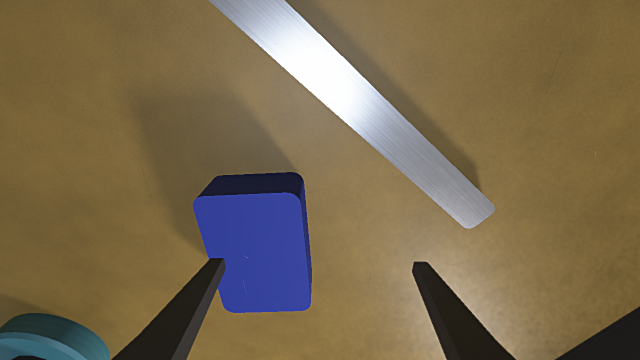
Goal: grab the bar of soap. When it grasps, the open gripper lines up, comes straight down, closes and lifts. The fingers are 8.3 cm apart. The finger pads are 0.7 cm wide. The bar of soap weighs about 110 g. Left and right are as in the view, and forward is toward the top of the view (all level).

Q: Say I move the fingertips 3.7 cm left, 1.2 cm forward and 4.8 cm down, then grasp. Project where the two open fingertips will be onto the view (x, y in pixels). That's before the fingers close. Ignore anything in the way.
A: (186, 188) and (327, 190)

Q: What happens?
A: It's held firmly, and lifts cleanly.
